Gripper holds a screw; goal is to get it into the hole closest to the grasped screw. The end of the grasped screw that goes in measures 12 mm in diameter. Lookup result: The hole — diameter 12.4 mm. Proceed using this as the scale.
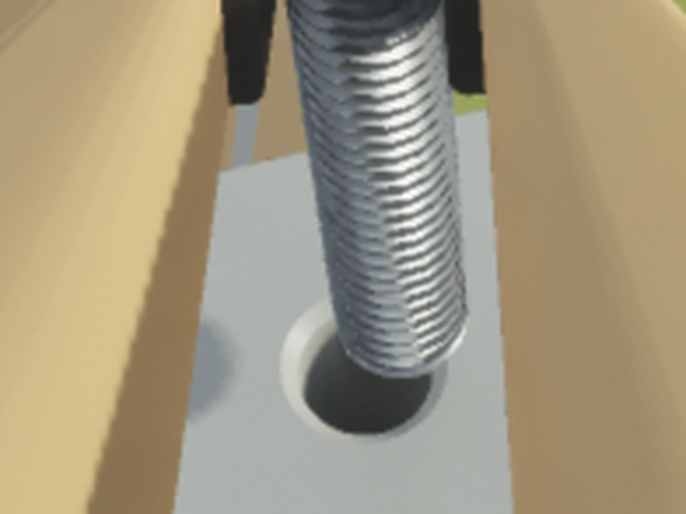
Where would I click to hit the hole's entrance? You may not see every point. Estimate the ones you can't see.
[364, 364]
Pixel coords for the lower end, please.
[401, 318]
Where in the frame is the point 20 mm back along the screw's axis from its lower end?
[388, 202]
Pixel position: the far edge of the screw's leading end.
[393, 260]
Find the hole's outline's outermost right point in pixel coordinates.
[431, 356]
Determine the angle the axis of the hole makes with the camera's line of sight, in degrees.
27
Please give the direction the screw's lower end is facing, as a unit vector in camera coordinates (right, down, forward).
[0.10, 0.66, 0.74]
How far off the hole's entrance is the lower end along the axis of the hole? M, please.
0.0095 m
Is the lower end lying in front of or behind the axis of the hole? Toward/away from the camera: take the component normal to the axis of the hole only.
in front
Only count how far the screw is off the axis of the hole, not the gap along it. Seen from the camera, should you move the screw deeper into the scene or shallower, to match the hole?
Deeper
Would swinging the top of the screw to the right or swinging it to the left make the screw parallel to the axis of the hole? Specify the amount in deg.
0°
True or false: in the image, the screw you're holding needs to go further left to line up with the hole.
True
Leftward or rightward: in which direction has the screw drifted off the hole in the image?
Rightward
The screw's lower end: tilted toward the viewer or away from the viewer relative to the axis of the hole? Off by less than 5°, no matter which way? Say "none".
none
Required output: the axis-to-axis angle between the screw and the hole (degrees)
0
